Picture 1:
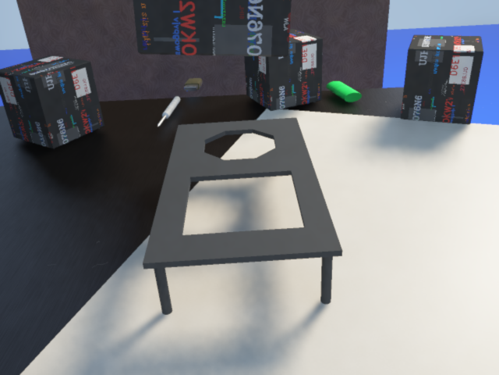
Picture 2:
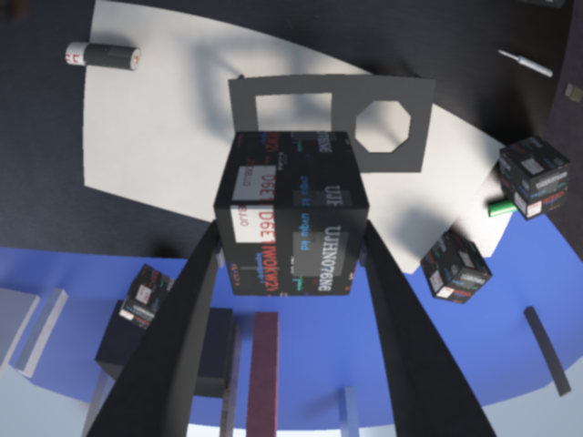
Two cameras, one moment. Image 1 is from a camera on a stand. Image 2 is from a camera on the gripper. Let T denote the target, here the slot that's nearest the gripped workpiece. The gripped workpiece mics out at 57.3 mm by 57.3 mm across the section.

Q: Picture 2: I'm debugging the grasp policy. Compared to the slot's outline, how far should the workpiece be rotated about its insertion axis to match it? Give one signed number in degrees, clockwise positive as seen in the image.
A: -2°
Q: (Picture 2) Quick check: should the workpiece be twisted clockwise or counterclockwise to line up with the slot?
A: counterclockwise
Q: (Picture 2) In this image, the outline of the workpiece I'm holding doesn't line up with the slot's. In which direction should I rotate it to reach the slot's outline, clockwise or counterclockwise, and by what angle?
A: Counterclockwise, 2°.
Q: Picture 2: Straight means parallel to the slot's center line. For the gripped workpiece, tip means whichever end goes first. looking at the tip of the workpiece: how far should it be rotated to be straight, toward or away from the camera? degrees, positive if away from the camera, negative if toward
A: +4°
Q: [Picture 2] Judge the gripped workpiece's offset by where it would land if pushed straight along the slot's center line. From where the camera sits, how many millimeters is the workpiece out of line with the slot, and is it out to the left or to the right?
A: 2.7 mm, to the left
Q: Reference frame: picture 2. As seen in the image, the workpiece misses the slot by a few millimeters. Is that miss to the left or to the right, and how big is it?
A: To the left, 2.7 mm
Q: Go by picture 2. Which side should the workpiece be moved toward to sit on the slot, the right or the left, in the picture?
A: right
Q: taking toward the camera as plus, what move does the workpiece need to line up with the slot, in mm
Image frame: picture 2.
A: -5.2 mm
